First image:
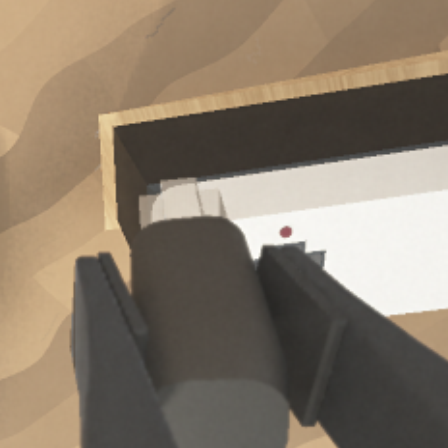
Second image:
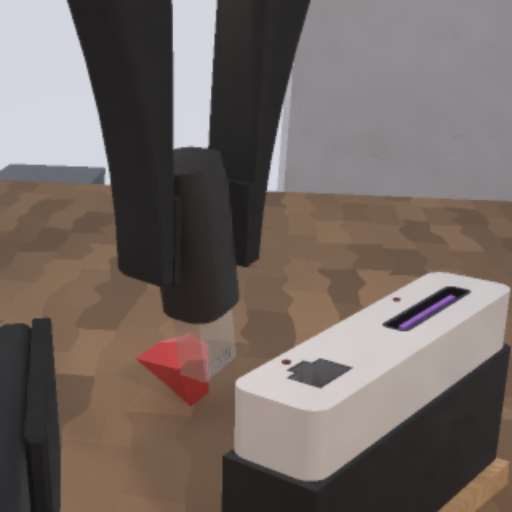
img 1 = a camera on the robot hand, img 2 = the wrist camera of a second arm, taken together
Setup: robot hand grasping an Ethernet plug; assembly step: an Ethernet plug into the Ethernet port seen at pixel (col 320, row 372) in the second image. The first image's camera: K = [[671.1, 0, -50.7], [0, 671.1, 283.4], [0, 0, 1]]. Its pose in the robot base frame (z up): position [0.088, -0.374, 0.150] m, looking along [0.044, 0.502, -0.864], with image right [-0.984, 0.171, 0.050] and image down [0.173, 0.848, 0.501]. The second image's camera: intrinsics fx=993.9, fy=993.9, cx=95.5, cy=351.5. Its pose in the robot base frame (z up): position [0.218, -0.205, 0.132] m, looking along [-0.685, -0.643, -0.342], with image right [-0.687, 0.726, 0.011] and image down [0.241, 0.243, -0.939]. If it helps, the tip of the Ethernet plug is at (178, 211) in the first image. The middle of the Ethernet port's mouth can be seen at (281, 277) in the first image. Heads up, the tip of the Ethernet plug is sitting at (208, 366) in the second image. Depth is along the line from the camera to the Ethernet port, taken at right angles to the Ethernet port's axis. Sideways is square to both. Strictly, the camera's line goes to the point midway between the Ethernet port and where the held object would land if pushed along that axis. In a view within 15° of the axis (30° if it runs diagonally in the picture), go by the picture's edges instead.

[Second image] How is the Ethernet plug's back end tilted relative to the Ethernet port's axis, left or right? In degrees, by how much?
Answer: Left, 5.4°
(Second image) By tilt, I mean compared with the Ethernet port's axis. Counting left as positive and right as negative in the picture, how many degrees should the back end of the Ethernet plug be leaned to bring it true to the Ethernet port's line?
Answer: -5.4°
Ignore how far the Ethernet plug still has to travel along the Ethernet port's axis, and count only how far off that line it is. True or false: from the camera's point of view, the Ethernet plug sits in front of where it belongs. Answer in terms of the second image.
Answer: True
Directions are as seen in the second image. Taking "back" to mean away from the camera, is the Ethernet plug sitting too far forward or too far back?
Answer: too far forward
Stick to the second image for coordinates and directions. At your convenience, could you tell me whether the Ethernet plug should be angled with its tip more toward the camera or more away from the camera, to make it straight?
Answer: Toward
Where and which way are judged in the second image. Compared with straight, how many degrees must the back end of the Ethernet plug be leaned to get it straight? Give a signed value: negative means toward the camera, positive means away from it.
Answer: +9.3°
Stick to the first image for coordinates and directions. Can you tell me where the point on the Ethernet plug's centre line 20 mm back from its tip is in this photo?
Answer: (190, 279)
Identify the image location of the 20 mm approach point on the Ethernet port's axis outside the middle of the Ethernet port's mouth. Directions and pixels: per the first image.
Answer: (337, 347)
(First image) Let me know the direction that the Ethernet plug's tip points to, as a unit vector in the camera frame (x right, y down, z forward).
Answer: [0.20, -0.54, 0.82]
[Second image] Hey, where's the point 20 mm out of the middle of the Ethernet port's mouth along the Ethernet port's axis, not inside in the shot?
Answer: (324, 286)
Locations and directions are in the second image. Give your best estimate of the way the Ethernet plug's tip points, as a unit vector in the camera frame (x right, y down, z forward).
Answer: [0.16, 0.84, 0.51]
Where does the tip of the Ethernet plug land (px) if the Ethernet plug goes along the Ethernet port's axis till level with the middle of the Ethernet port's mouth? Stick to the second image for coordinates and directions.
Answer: (208, 379)
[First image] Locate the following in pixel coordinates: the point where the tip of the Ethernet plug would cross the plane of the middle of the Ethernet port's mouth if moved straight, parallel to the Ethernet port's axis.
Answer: (173, 202)
